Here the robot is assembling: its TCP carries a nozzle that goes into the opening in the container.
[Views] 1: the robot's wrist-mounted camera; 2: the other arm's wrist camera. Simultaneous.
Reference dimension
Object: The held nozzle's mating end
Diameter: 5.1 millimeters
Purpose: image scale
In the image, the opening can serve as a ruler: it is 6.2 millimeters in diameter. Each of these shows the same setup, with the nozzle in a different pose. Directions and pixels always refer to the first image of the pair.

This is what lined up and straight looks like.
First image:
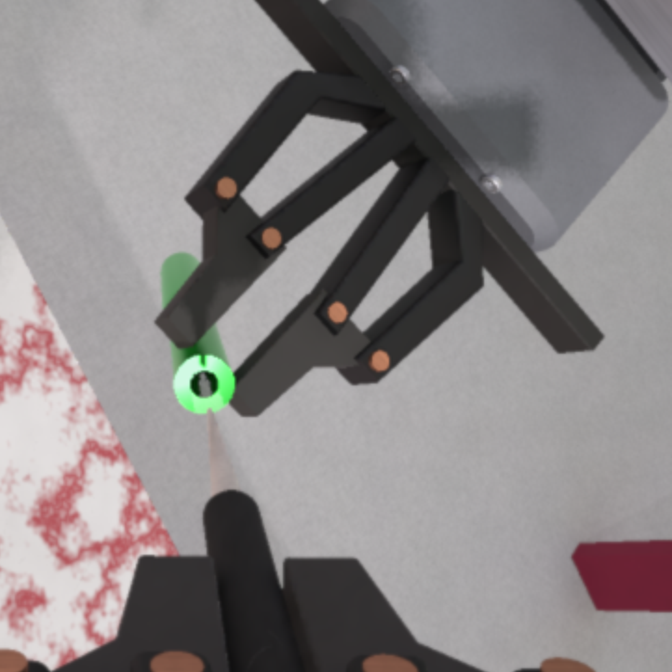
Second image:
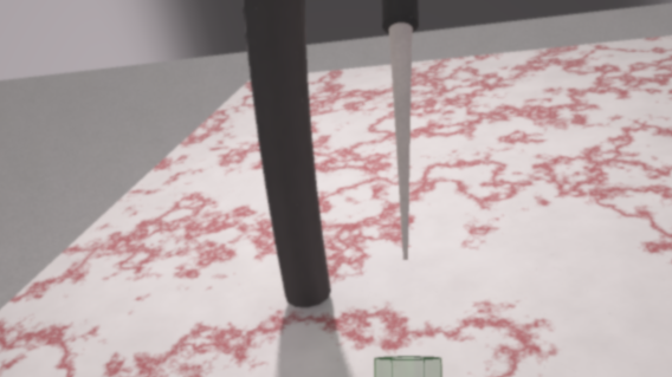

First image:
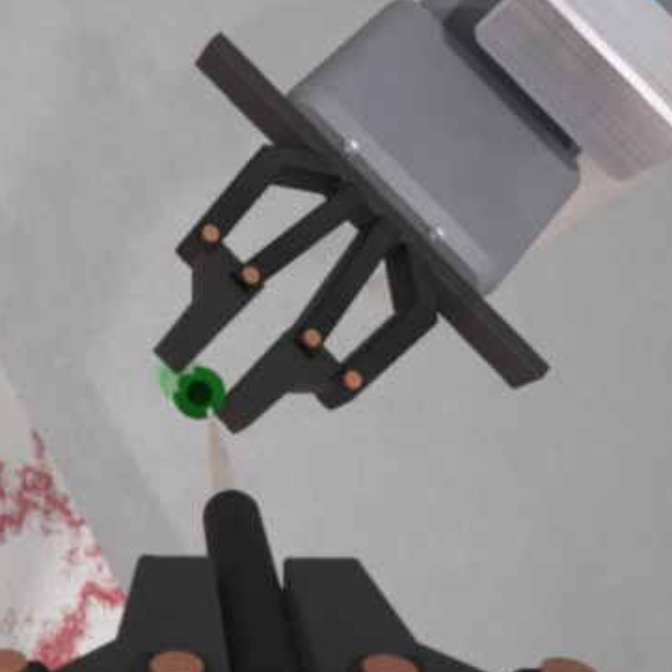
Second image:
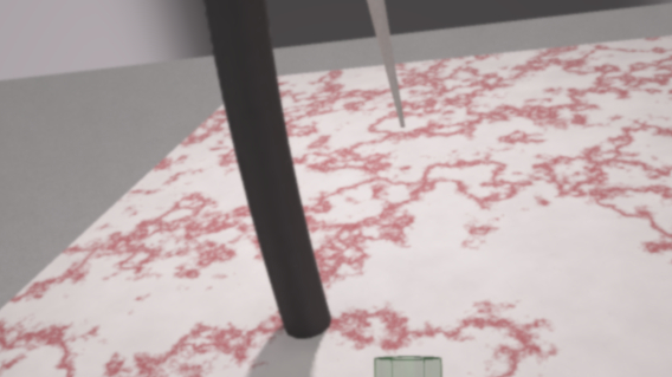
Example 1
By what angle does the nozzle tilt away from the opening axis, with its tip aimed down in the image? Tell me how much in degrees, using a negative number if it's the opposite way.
-12
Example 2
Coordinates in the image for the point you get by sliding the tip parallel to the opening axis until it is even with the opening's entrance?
[194, 396]
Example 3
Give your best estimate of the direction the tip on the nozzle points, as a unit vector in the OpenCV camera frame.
[0.02, -0.18, 0.98]

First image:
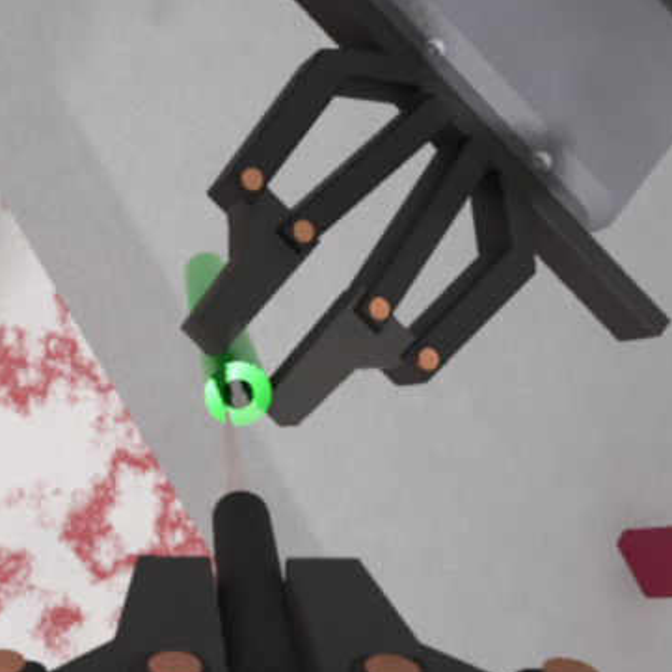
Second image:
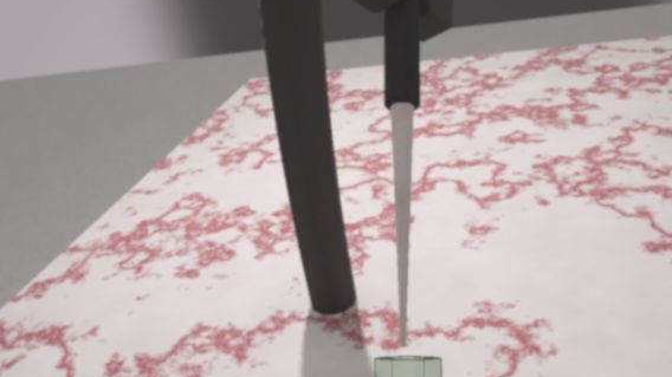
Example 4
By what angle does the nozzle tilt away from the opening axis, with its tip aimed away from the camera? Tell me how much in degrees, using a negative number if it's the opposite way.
0
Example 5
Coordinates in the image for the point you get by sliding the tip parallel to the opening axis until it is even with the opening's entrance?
[226, 408]
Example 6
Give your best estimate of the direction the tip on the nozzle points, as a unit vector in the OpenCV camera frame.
[0.06, -0.17, 0.98]
